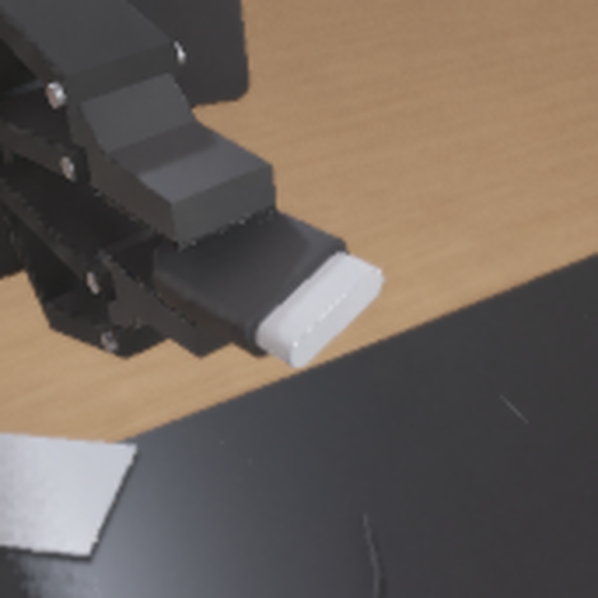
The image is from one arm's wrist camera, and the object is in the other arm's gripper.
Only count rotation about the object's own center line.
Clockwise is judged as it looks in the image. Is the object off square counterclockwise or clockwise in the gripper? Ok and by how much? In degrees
16° counterclockwise
